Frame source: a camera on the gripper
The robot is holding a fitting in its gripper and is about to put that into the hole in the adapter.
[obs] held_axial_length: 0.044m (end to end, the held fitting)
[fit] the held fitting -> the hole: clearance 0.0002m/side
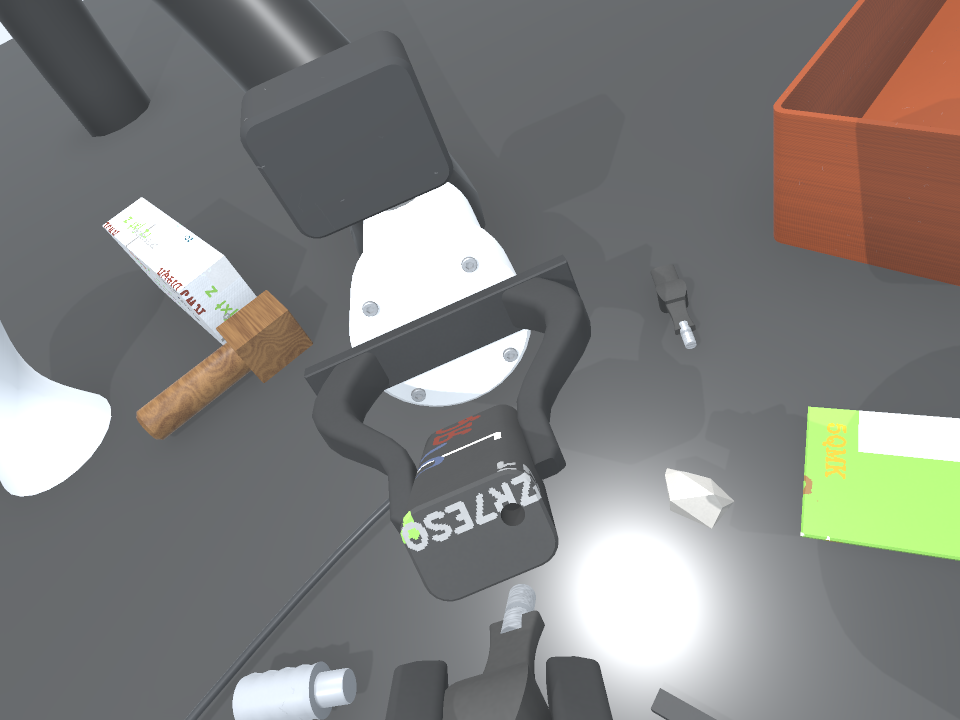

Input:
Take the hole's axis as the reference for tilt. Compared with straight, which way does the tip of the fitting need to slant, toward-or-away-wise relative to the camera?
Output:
Away from the camera
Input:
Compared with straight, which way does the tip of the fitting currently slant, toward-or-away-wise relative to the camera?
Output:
Toward the camera
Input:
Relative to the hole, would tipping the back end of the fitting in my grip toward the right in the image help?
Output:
Yes
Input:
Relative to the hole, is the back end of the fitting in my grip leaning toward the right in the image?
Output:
No
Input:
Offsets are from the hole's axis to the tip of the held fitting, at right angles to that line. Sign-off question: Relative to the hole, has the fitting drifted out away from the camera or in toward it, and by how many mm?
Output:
Out away from the camera, 3 mm
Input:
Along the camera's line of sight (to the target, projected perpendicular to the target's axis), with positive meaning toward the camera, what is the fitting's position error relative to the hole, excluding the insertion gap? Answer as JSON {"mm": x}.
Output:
{"mm": -3}
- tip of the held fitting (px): (522,595)
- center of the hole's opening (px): (512,514)
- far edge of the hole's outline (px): (514,526)
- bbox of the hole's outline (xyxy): [500, 502, 525, 526]
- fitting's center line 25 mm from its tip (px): (502,708)
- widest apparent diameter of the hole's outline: 24 px
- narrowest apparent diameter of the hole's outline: 23 px
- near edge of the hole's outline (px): (511,502)
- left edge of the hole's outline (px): (500,515)
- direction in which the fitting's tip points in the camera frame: [0.15, -0.21, 0.97]
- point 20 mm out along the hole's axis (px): (518,560)
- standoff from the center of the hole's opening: 25 mm
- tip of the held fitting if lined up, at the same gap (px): (519,574)
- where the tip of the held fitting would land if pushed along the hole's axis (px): (515,531)
